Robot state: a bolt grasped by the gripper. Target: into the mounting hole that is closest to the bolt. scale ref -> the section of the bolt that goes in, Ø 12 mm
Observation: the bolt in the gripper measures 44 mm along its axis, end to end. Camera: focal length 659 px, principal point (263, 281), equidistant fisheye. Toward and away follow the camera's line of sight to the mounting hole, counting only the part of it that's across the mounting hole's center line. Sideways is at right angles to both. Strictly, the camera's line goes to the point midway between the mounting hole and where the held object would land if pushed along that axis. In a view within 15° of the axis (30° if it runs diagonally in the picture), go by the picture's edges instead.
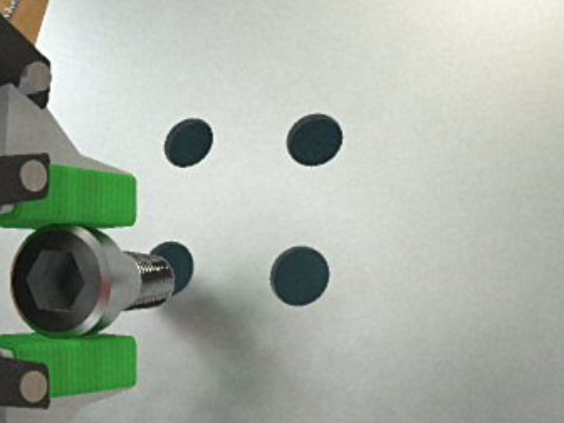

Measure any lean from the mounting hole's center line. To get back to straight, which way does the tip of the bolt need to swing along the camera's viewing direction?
Toward the camera

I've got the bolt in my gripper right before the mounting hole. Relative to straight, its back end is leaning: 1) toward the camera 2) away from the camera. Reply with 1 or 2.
1

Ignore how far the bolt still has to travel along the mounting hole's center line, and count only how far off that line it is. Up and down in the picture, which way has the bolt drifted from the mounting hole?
Down

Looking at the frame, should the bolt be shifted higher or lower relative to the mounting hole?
Higher

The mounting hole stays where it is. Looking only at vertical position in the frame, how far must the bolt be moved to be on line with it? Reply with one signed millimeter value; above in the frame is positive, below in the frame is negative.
+4 mm

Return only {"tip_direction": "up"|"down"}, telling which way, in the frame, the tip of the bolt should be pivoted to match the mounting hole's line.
{"tip_direction": "down"}
